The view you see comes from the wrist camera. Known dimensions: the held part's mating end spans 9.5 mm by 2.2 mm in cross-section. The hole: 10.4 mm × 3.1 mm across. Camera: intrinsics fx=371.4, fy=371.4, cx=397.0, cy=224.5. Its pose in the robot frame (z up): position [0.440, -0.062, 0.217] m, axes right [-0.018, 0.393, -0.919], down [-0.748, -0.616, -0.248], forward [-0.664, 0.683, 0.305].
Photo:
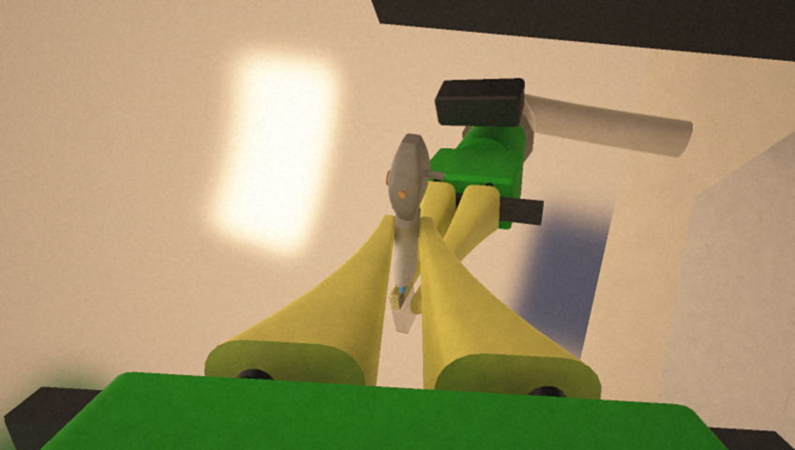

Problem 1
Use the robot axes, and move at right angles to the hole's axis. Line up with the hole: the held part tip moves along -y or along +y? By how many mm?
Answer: 0.4 mm +y

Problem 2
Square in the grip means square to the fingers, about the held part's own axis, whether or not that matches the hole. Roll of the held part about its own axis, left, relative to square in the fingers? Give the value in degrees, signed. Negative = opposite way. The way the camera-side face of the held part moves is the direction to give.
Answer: 14

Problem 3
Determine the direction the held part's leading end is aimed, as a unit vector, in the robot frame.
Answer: [-1.00, -0.08, 0.01]

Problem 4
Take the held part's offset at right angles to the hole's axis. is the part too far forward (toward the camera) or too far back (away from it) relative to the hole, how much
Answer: too far forward, 1.5 mm

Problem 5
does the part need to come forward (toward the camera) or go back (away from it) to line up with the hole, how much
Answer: back, 1.5 mm

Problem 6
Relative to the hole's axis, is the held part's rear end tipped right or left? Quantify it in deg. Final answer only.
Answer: 9 degrees right

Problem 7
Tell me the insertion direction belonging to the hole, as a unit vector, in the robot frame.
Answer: [-0.99, -0.04, -0.15]

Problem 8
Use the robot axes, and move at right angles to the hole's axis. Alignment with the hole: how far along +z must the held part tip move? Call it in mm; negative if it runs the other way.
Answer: 2.2

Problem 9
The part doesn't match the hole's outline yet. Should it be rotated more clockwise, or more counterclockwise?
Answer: It should be rotated more clockwise.

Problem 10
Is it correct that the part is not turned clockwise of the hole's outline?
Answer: Yes

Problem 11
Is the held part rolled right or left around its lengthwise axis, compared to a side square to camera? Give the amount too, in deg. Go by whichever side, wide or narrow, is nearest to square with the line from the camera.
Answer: 14 degrees left

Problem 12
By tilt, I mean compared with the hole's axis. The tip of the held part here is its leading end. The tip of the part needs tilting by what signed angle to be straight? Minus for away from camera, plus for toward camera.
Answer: +2°

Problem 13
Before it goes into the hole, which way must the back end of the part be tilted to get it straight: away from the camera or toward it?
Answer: The back end must be tilted 2° away from the camera.
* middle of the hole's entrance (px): (400, 285)
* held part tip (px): (404, 285)
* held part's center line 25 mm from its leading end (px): (406, 240)
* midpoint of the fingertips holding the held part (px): (407, 225)
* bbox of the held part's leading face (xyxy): [399, 278, 409, 294]
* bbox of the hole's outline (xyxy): [393, 277, 407, 294]
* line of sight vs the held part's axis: 43 degrees
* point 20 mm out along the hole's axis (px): (393, 249)

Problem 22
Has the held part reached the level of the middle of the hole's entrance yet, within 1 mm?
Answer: yes
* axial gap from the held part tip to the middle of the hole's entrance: 0.9 mm
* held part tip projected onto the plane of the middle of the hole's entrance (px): (404, 287)
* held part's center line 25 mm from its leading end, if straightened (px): (396, 239)
